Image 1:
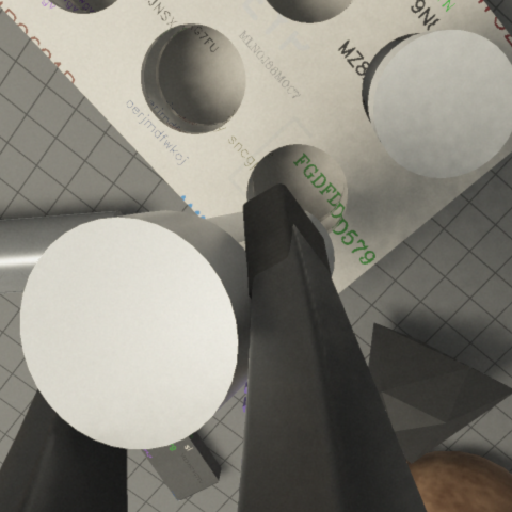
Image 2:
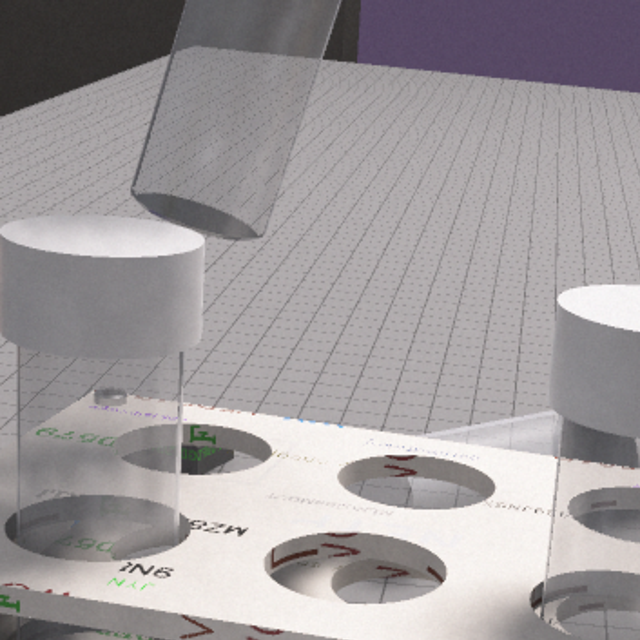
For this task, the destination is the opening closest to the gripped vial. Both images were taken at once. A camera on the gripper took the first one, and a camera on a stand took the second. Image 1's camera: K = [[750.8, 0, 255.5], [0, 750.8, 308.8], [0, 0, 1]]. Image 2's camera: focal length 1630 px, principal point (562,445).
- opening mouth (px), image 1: (297,195)
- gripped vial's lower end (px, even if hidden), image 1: (282,258)
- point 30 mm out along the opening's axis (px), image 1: (294,221)
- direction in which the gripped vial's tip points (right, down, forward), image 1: [0.27, -0.18, 0.95]
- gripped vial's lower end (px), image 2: (197,216)
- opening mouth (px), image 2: (193,448)
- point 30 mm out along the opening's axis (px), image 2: (199,282)
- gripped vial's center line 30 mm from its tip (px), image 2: (248,50)
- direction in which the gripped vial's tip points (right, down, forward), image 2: [-0.35, 0.89, 0.29]
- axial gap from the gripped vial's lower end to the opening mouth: 40.1 mm
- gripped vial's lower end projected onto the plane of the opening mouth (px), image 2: (189,436)
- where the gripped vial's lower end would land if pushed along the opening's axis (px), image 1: (288,217)
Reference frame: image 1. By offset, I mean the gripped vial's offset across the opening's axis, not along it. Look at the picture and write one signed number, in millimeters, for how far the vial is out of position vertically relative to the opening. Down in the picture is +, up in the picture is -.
+6.0 mm
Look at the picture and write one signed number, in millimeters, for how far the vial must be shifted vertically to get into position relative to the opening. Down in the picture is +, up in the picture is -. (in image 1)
-6.0 mm
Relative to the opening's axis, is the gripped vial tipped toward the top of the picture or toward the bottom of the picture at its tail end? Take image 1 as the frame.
up
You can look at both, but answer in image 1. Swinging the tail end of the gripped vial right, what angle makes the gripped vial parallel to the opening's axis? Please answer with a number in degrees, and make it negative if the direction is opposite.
12
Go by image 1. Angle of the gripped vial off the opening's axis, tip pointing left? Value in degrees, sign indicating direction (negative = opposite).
-12
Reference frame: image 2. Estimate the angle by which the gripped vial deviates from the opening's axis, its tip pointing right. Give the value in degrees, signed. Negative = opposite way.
-15
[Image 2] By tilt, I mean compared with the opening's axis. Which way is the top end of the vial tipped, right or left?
It's tipped right.
